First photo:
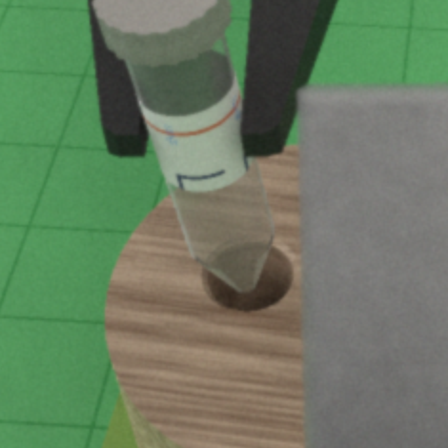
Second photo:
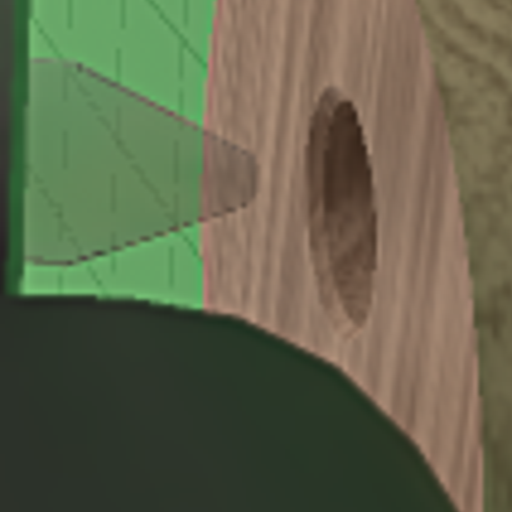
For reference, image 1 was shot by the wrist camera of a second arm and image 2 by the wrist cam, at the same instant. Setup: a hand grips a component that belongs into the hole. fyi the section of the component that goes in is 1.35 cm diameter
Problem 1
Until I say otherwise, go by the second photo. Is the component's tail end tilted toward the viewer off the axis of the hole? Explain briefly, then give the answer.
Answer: If it were straight, the component would be seen about 77° from end-on
It's seen about 72° from end-on
Its tail end leans 77 - 72 = 5° toward the viewer, so its tip points away from the viewer
=> yes

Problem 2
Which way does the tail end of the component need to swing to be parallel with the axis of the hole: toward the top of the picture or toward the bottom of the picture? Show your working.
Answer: Tip at (250, 178)
10 mm back along its center line: (101, 165)
If it were straight, that would be at (99, 176)
The difference has a component of 10.5 px toward the top of the picture
At about 15.32 px/mm, that's 10.5 / 15.32 = 0.7 mm
Its tail end leans asin(0.7 / 10) = 4° that way, so its tip points toward the bottom of the picture
=> down

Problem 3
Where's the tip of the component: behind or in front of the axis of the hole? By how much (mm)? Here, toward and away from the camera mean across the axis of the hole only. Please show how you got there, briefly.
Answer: The second photo: tip at (250, 178), hole at (339, 211)
The first photo: tip at (245, 284), hole at (250, 272)
Let g be the gap along the axis, d the offset away from the second photo's camera, and s the offset downward in the second photo
s ≈ -2.0 mm
In the second photo it looks 5.5 mm out along the axis: 0.96 g + 0.26 d = 5.5
In the first photo it looks -1.8 mm out along the axis: 0.6 g - 0.79 d + 0.15 s = -1.8
Solving: g = 4.3 mm, d = 5.2 mm
=> behind, 5.2 mm

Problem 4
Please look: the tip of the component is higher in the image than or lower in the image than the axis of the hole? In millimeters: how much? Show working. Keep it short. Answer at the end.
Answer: Tip at (250, 178), hole at (339, 211)
Gap along the axis ≈ 4.3 mm
Pushed straight in, it lands at (316, 179)
Its miss has a component of 31.4 px toward the top of the picture
Scale that way ≈ 15.7 px/mm
Offset = 31.4 / 15.7 = 2.0 mm
=> higher, 2.0 mm

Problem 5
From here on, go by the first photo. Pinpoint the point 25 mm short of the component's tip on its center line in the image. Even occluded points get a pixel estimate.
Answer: (214, 179)

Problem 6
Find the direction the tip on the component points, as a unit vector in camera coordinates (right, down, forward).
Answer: [0.09, 0.65, 0.75]

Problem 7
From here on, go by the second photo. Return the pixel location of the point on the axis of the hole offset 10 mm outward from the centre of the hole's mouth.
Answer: (181, 209)

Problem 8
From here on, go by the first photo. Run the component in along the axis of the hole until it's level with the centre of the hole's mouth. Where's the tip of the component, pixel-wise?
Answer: (248, 300)

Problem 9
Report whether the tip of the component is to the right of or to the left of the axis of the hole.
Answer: left
